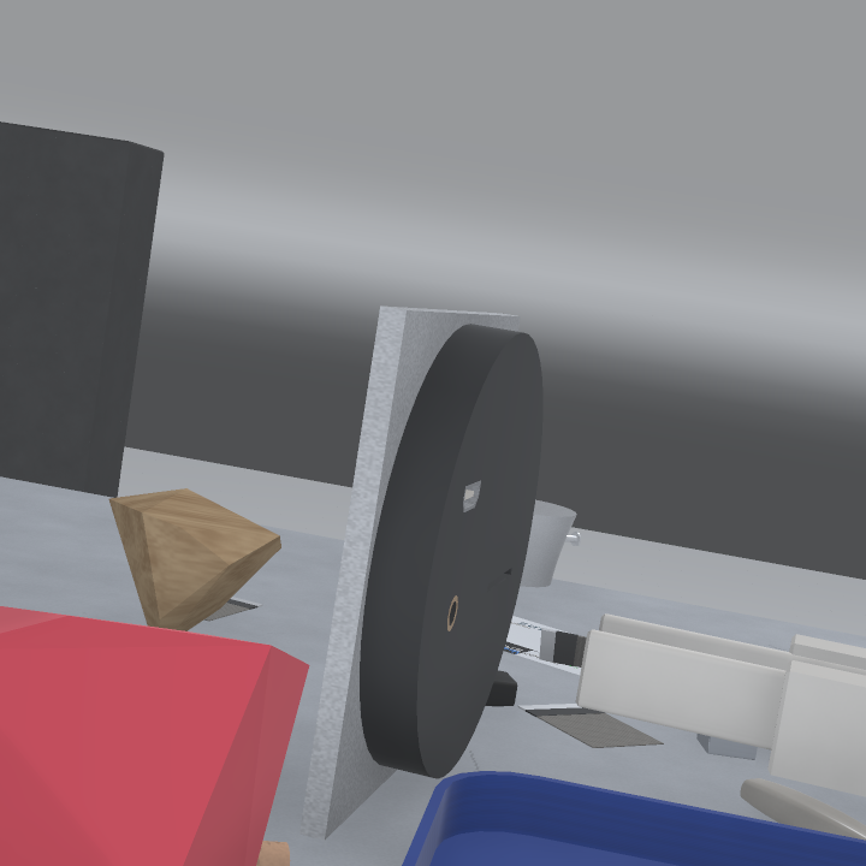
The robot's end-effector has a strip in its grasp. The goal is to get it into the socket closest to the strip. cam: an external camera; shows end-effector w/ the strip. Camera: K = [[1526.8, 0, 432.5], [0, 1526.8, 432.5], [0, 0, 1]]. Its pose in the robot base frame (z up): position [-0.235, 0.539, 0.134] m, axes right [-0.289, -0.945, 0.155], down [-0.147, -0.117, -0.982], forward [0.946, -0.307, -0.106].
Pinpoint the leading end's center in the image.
[540, 644]
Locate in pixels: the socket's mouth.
[499, 579]
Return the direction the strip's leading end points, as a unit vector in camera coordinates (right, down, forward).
[-0.98, -0.18, 0.13]
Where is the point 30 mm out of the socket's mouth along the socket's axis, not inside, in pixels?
[605, 601]
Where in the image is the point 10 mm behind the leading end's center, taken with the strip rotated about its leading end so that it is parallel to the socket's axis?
[575, 651]
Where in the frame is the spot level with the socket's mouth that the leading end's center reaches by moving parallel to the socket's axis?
[495, 634]
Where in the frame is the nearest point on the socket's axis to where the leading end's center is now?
[546, 589]
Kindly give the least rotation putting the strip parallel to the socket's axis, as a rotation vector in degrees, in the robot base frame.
[-1, 0, -7]
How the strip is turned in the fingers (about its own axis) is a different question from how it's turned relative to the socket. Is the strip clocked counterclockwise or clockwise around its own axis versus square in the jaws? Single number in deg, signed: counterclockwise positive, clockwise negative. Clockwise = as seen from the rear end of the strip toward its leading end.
-30
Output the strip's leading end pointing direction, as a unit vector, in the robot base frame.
[0.43, 0.90, 0.01]
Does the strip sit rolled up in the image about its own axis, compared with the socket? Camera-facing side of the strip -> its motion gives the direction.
yes
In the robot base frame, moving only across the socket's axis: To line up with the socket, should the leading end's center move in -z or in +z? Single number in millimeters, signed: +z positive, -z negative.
+16.9
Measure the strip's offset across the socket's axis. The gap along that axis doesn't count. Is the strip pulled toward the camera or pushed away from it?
pushed
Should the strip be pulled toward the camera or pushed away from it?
pulled
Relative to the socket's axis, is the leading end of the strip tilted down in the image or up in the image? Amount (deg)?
1 degree down
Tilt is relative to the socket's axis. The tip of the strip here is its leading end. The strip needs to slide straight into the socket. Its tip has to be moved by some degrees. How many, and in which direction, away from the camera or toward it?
7 degrees, away from the camera.
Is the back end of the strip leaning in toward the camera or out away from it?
away
